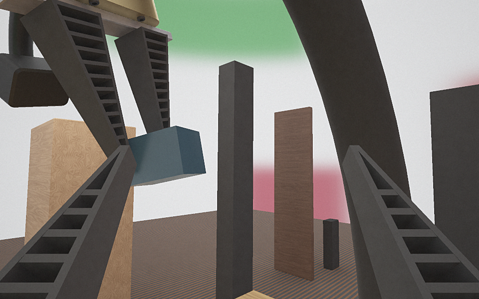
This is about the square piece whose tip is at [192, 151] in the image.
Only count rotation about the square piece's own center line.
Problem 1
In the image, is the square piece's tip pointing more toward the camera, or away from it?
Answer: Toward
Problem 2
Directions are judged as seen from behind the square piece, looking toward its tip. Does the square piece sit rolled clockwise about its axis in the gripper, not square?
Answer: No
